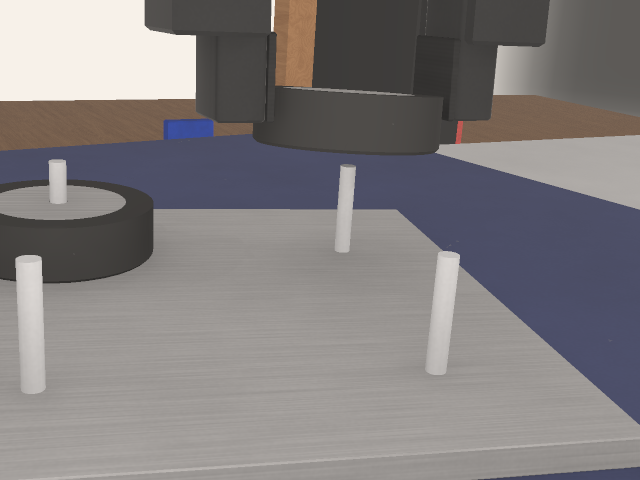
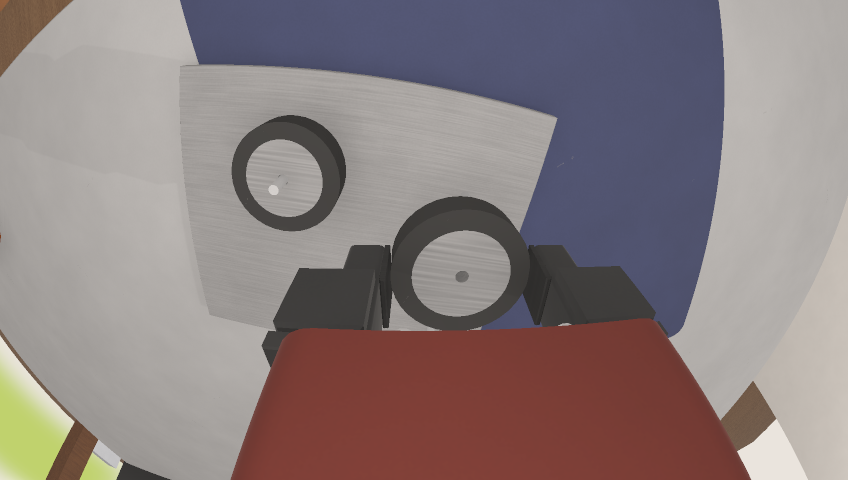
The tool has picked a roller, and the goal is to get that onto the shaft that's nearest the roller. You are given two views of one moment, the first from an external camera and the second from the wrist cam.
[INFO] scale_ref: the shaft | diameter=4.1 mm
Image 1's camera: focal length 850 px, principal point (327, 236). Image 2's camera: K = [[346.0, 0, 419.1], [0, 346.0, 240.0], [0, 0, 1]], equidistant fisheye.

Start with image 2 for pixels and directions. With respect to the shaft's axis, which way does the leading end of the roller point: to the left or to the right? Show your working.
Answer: Leading end at (456, 257)
10 mm back along its center line: (460, 271)
If it were straight, that would be at (459, 273)
The difference has a component of 1.8 px to the right
At about 2.96 px/mm, that's 1.8 / 2.96 = 0.6 mm
Its back end leans asin(0.6 / 10) = 3° that way, so its leading end points to the left
=> left
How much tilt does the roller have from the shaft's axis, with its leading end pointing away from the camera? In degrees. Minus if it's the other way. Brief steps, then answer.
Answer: Leading end at (456, 257)
10 mm back along its center line: (460, 271)
If it were straight, that would be at (459, 273)
The difference has a component of 2.0 px nearer to the camera
At about 2.37 px/mm, that's 2.0 / 2.37 = 0.8 mm
Its back end leans asin(0.8 / 10) = 5° that way, so its leading end points further from the camera
=> +5
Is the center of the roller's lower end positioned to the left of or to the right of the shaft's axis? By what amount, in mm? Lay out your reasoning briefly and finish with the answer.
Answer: Leading end at (456, 257), shaft at (473, 222)
Gap along the axis ≈ 7.8 mm
Pushed straight on, it lands at (454, 245)
Its miss has a component of 23.4 px to the left
Scale that way ≈ 2.67 px/mm
Offset = 23.4 / 2.67 = 8.8 mm
=> 8.8 mm left
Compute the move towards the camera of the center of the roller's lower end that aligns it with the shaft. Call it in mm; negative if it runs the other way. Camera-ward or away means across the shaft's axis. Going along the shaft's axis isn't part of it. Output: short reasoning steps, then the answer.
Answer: Image 2: leading end at (456, 257), shaft at (473, 222)
Image 1: leading end at (345, 145), shaft at (348, 165)
Let g be the gap along the axis, d the offset away from image 2's camera, and s the offset to the right in image 2
s ≈ -8.7 mm
In image 2 it looks 10.5 mm out along the axis: 0.49 g + 0.87 d + 0.06 s = 10.5
In image 1 it looks 5.1 mm out along the axis: 0.98 g - 0.16 d + 0.14 s = 5.1
Solving: g = 7.8 mm, d = 8.3 mm
=> +8.3
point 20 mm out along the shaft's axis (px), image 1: (354, 91)
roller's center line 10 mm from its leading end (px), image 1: (348, 105)
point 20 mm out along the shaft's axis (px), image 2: (481, 251)
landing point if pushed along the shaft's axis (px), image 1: (343, 175)
